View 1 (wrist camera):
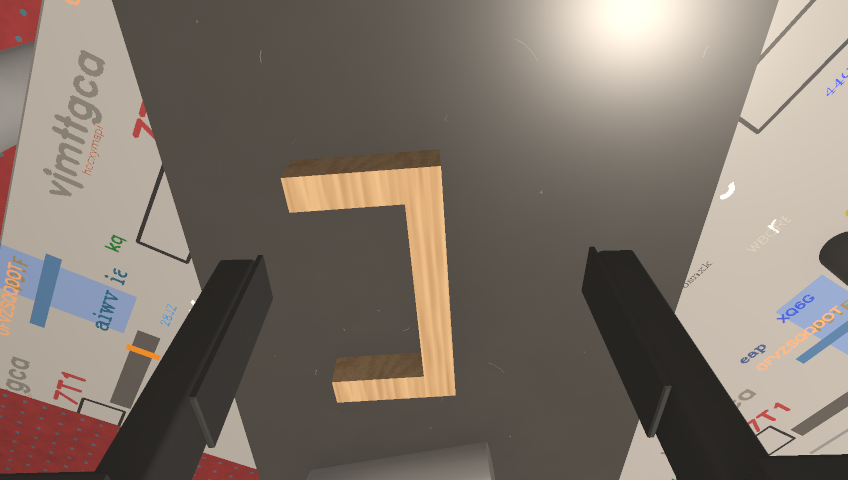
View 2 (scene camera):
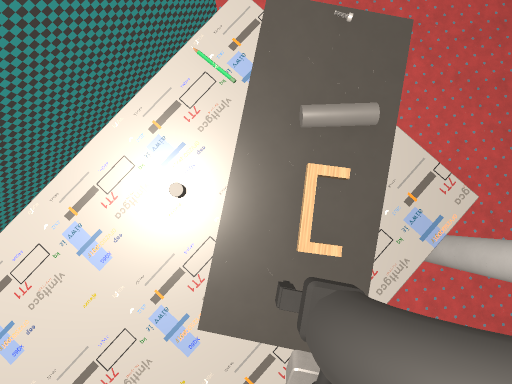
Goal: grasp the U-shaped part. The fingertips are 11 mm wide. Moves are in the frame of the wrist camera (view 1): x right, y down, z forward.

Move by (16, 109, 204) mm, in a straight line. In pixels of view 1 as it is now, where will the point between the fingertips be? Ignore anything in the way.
(451, 428)

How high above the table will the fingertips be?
43 mm

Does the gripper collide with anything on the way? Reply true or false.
false

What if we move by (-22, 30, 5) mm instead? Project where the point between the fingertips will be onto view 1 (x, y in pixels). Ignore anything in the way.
(322, 414)

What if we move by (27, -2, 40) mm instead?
(520, 258)
